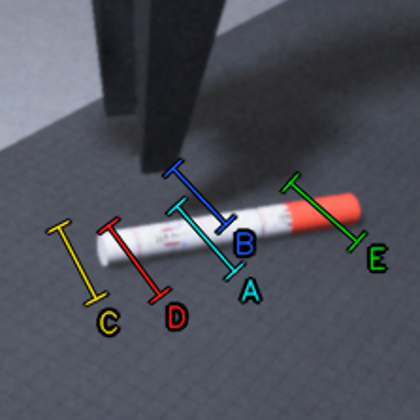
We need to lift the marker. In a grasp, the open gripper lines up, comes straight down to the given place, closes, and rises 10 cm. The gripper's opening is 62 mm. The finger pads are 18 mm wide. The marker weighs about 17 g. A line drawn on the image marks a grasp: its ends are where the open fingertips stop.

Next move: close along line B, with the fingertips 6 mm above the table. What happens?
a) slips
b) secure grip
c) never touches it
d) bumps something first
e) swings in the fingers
d
